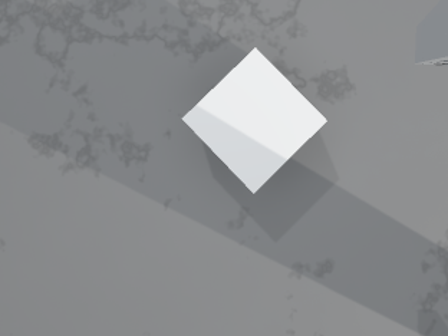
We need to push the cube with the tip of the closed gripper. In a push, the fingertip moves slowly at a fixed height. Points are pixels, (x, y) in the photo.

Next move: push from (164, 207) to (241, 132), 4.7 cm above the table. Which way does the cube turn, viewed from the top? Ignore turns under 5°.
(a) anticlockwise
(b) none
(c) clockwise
b
